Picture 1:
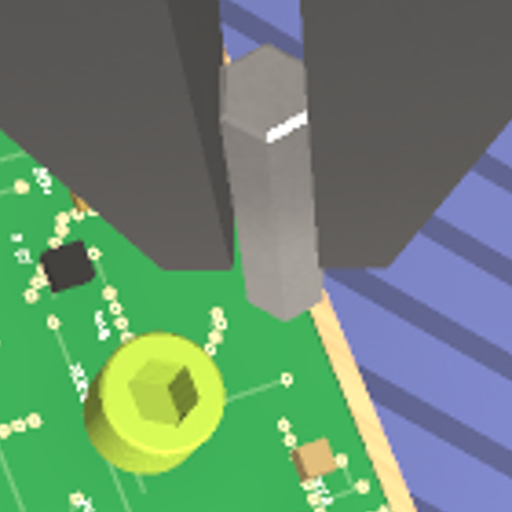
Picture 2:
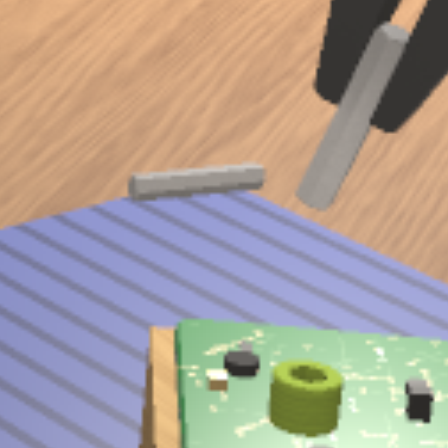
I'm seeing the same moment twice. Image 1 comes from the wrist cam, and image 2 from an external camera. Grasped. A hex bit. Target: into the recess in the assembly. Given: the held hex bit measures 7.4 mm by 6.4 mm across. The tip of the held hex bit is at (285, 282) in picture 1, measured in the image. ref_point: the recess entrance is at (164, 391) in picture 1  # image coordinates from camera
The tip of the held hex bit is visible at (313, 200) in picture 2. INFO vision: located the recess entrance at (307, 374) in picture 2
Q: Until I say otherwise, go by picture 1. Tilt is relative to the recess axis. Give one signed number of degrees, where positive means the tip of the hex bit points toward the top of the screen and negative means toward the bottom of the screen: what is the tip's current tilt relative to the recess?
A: -2

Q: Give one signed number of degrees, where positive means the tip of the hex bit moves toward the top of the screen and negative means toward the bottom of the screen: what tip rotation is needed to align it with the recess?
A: 2

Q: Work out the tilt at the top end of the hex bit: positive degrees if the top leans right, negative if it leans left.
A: -18°

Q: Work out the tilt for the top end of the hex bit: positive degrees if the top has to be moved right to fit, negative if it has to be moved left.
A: +18°

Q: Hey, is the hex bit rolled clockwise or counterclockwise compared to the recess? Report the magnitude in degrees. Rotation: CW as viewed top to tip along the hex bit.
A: Clockwise, 23°

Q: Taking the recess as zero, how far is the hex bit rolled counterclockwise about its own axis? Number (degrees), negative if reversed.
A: -23

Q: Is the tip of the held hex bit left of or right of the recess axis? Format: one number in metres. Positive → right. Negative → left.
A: 0.003

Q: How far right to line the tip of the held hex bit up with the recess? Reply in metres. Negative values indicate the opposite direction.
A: -0.003

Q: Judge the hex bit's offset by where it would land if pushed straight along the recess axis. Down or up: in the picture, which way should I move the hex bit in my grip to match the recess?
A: down

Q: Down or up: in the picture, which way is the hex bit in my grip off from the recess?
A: up

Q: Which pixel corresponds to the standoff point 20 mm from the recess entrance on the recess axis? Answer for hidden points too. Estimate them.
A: (212, 338)

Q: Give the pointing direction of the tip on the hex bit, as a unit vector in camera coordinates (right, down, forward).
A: [0.01, 0.25, 0.97]

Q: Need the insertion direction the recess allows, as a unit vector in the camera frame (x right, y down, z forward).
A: [-0.30, 0.21, 0.93]

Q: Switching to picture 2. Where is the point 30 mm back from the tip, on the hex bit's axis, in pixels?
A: (378, 69)

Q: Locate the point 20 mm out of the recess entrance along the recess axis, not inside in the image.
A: (318, 278)

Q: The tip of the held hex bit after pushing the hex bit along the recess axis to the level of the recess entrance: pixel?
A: (293, 372)

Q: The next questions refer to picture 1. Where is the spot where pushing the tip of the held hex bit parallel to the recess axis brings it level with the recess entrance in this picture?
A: (188, 387)
